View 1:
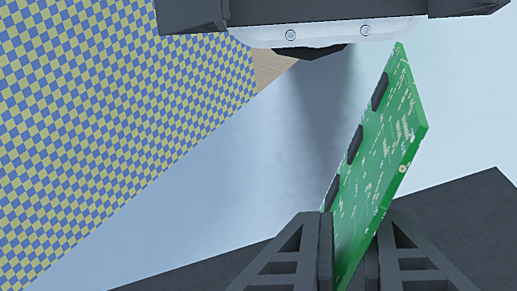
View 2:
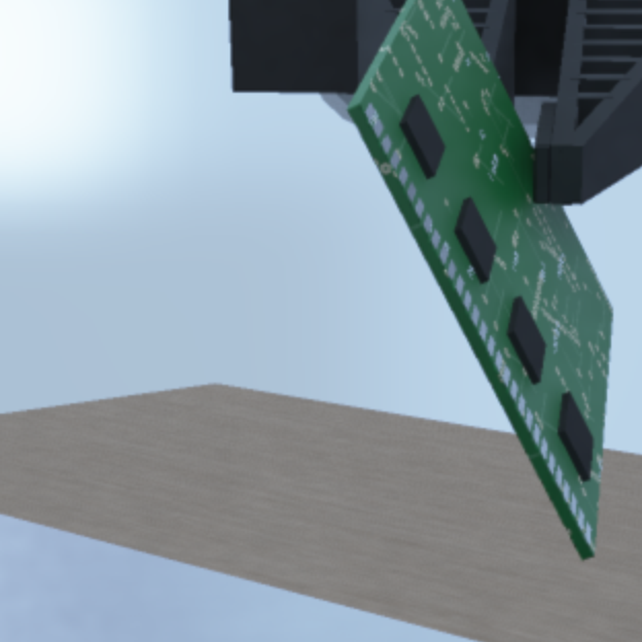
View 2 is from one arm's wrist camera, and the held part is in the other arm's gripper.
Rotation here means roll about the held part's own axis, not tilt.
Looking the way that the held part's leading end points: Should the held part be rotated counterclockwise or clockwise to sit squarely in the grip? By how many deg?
26° counterclockwise

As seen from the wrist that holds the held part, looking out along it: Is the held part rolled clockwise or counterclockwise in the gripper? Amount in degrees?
26° clockwise

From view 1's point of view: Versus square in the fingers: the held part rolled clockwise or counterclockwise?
clockwise
